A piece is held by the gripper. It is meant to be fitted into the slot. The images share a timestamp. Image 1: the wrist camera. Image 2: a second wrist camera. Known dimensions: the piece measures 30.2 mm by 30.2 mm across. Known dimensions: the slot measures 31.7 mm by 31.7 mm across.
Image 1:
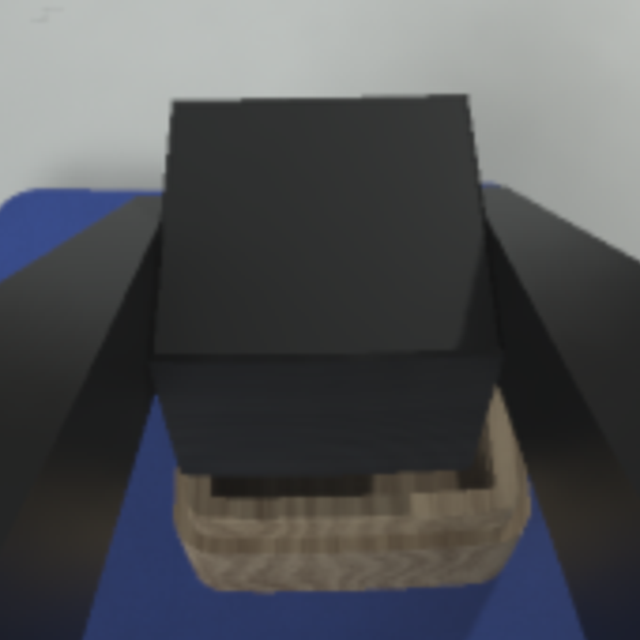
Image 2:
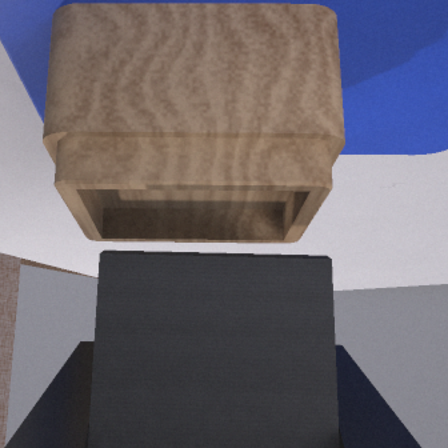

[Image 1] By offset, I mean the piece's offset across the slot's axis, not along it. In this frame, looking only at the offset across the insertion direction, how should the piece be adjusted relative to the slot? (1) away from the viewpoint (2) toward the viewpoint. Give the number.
1
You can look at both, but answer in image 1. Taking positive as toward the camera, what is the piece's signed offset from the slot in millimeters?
+1 mm
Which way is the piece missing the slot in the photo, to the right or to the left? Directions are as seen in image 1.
It's missing it to the left.
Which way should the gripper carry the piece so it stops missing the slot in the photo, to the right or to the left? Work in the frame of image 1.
It should carry it to the right.
